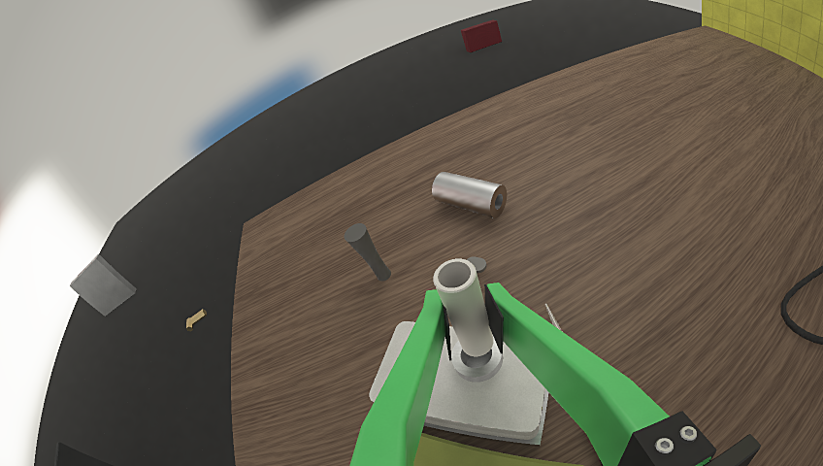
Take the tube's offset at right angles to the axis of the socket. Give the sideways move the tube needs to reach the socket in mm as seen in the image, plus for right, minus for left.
-2.8 mm
